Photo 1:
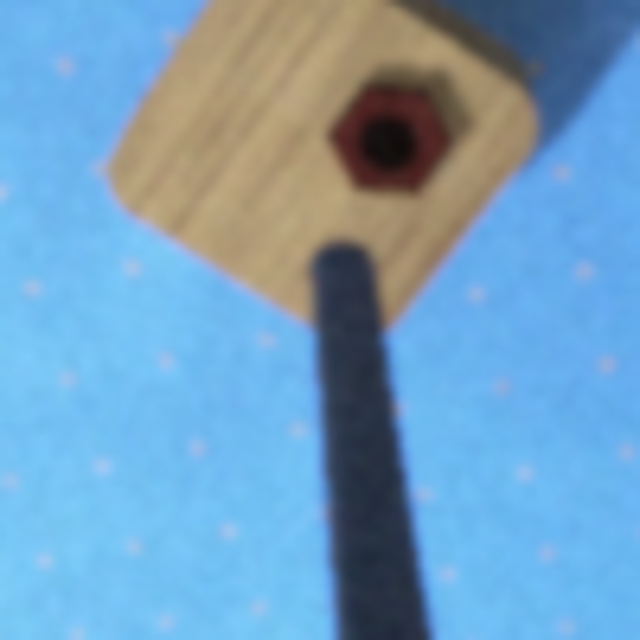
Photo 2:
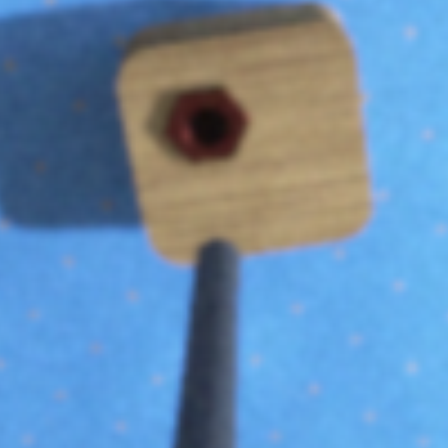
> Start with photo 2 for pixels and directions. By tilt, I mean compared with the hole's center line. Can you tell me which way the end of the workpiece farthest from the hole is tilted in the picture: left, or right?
Left
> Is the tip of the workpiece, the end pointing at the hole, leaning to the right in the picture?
Yes
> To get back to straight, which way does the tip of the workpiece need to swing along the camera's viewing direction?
Toward the camera
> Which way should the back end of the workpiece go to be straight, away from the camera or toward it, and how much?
Away from the camera, 5 degrees.
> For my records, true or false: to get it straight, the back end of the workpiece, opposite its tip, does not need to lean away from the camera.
False
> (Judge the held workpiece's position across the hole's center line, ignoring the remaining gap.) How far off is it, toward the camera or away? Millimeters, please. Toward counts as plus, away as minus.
-4.7 mm
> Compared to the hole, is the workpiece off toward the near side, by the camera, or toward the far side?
Toward the far side, 4.7 mm.
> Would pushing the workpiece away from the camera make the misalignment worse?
Yes
